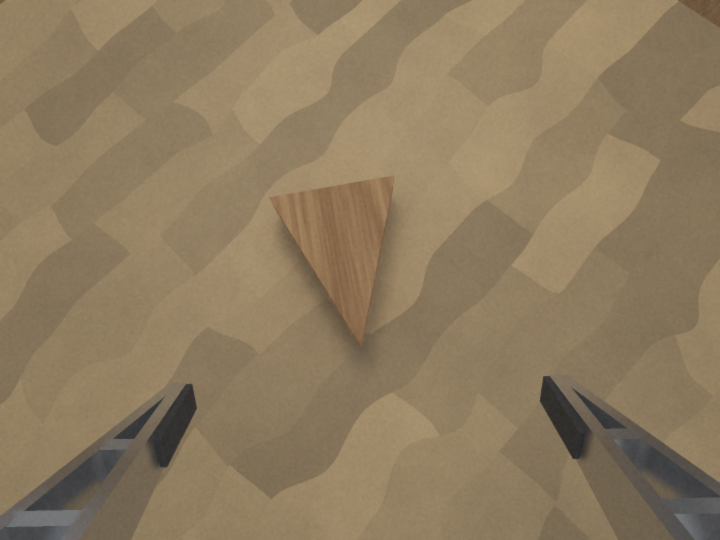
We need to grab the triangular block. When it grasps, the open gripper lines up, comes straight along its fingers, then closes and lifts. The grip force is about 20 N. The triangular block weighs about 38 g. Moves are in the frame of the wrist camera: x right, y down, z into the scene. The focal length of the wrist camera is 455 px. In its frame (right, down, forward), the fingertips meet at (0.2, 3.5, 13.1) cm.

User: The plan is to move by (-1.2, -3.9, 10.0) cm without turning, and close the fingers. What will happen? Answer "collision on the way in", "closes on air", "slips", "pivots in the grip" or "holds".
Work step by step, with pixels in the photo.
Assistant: Open fingertips: (241, 265) and (438, 260)
Their height above the table: 0.7 cm
Way in: clear.
The fingers overlap it by 2.7 cm from their tips.
Width at the pads: 3.7 cm
Once gripped, the pads press on it about 20° from head-on.
Weight: about 38 g
Center of mass: (342, 244)
The pads can hold that.
Answer: holds
